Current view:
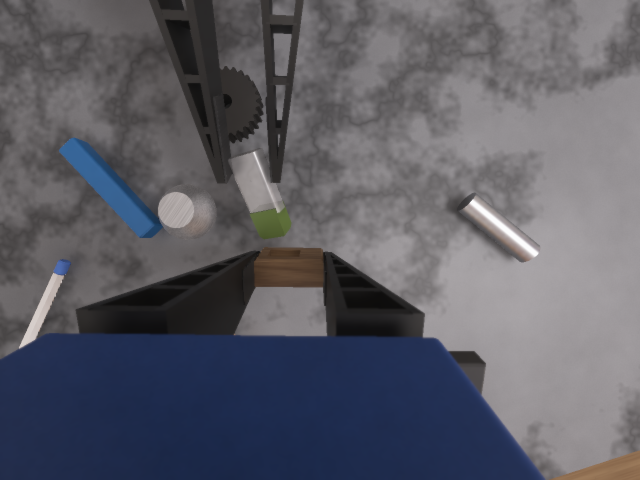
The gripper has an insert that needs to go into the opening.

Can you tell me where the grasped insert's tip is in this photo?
[277, 233]
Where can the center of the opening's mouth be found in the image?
[284, 253]
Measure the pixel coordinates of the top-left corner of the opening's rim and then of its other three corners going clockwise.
[270, 249], [300, 250], [299, 256], [266, 256]
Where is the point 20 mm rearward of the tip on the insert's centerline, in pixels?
[264, 202]
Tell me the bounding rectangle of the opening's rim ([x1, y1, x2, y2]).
[266, 249, 300, 256]
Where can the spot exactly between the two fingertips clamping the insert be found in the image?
[251, 177]
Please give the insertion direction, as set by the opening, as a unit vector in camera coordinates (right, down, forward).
[-0.02, 0.97, 0.24]
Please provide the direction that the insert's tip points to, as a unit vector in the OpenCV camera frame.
[0.30, 0.86, 0.42]
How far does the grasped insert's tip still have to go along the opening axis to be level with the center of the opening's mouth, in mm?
12 mm
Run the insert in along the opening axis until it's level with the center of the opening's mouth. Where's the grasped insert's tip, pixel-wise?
[277, 253]
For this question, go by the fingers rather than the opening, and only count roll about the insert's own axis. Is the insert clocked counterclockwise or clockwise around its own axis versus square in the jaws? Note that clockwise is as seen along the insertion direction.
clockwise
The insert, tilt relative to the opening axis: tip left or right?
right
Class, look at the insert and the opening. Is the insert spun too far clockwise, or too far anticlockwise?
clockwise
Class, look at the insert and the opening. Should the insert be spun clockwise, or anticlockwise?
anticlockwise
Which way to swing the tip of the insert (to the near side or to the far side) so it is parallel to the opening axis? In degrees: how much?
near side, 10.0°
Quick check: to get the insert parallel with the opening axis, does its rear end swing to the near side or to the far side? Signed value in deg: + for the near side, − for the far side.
-10.0
